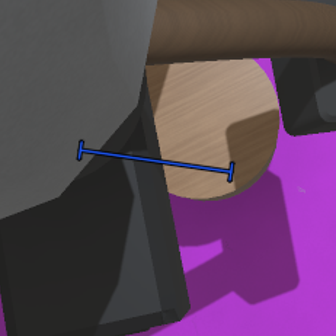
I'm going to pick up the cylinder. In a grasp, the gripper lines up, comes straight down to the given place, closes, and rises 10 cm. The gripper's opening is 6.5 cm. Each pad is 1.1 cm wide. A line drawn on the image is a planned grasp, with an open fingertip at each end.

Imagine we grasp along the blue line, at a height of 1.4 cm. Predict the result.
A finger hits the cylinder on the way in.
